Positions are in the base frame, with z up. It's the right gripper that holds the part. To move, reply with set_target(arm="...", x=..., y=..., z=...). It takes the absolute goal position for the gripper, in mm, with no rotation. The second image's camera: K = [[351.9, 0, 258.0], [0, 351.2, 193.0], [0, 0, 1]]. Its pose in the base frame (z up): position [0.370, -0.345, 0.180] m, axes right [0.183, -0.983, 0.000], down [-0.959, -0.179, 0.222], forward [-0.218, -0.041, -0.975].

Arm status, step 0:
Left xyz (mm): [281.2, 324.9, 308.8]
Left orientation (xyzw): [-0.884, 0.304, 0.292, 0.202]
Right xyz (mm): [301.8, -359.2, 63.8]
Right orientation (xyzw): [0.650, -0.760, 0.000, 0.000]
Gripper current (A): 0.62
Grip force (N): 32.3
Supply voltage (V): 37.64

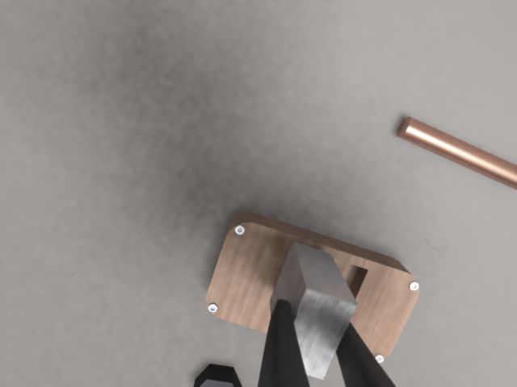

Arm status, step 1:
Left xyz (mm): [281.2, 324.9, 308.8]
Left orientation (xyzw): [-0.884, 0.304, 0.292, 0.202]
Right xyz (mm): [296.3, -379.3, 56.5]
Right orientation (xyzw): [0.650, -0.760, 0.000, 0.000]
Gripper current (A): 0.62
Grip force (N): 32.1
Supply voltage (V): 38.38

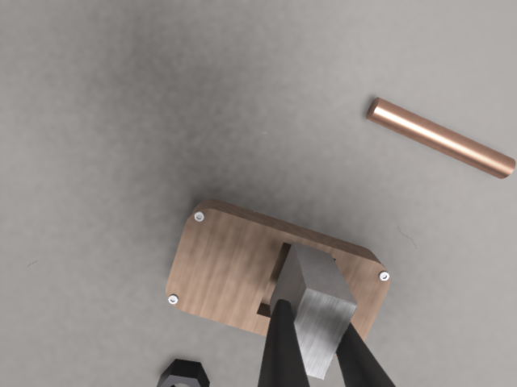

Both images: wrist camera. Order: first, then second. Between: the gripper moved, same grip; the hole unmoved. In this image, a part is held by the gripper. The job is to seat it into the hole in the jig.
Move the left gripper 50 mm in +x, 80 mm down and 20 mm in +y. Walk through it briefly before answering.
Now at [281.2, 324.9, 308.8]
Move by [50.0, 20.0, -80.0]
x: 281.2 + 50.0 = 331.2
y: 324.9 + 20.0 = 344.9
z: 308.8 - 80.0 = 228.8
Answer: set_target(arm="left", x=331.2, y=344.9, z=228.8)

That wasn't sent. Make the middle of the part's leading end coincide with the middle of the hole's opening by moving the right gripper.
set_target(arm="right", x=290.0, y=-378.6, z=55.2)
